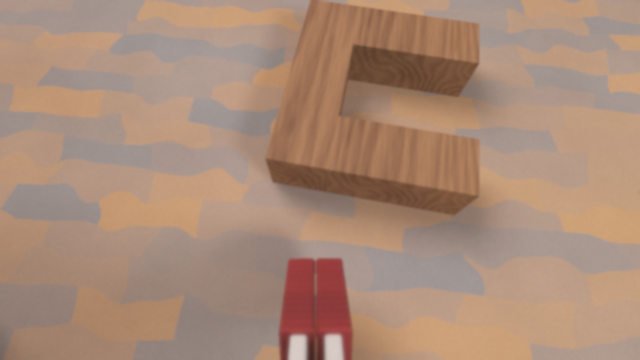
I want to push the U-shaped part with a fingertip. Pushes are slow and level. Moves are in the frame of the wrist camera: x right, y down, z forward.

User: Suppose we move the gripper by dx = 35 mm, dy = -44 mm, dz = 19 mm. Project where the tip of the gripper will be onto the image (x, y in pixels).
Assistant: (412, 151)

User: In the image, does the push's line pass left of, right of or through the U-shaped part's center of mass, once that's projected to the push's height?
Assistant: Right of it

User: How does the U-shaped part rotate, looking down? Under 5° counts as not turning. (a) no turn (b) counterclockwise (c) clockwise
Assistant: b
